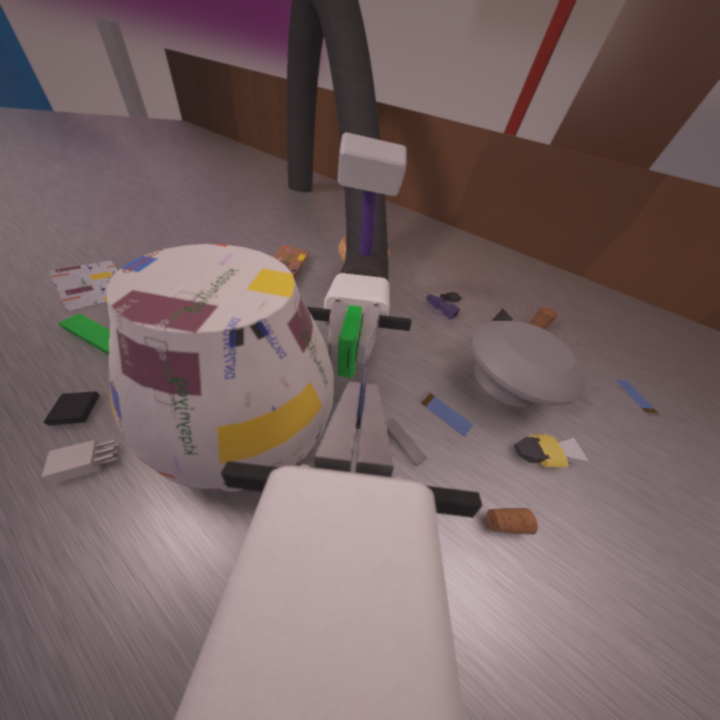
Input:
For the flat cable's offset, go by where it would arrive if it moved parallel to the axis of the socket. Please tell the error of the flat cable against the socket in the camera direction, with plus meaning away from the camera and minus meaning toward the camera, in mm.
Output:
-7 mm
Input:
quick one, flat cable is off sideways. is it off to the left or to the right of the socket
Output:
to the right
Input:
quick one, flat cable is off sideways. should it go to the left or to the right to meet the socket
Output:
to the left
